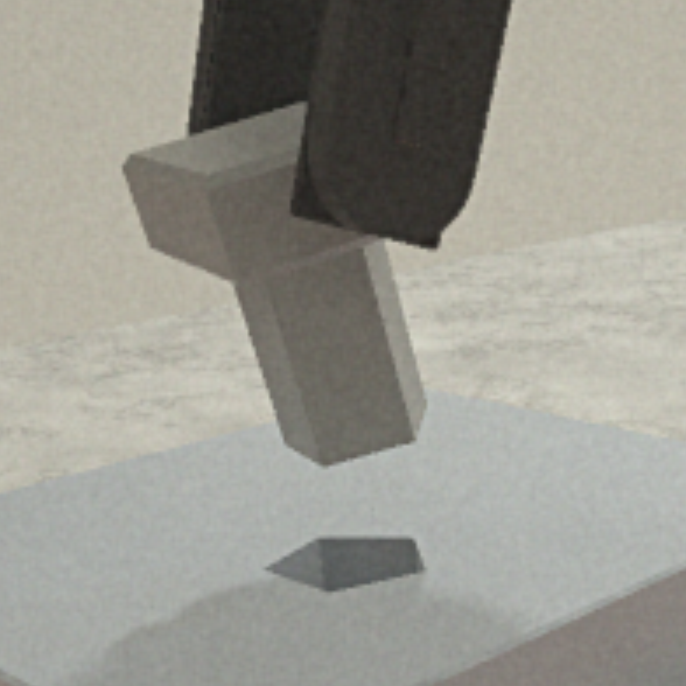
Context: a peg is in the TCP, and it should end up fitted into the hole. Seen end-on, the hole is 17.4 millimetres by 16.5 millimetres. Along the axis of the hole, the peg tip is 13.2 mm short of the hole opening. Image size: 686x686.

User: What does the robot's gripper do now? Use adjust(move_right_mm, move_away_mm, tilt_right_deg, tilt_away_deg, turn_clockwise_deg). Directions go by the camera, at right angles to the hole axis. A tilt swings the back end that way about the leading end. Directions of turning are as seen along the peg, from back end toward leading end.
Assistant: adjust(-2.3, -1.9, 10, 6, -16)
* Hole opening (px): (350, 561)
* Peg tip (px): (360, 433)
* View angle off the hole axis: 70°
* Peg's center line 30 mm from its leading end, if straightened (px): (330, 121)
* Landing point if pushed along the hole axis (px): (371, 553)
